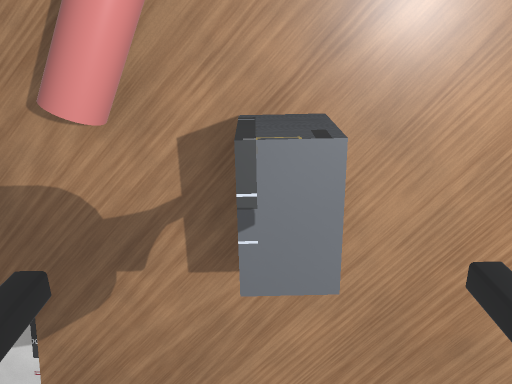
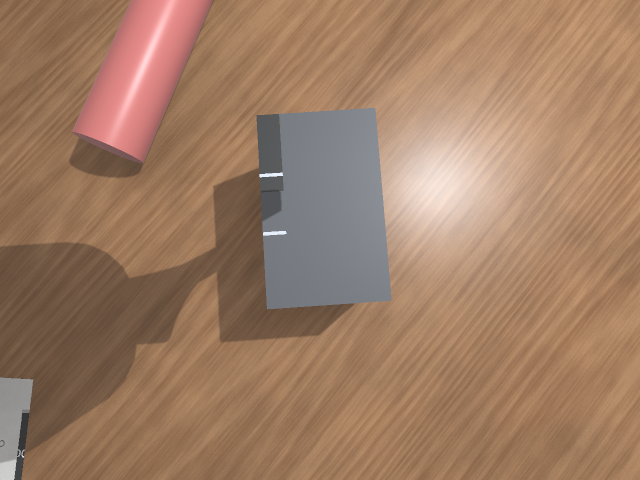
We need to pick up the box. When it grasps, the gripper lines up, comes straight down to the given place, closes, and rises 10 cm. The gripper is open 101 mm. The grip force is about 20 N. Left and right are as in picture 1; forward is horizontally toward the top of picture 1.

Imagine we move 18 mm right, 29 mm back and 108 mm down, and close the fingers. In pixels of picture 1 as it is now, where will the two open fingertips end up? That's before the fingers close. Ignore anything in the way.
(191, 216) and (392, 212)

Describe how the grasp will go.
It's held firmly, and lifts cleanly.
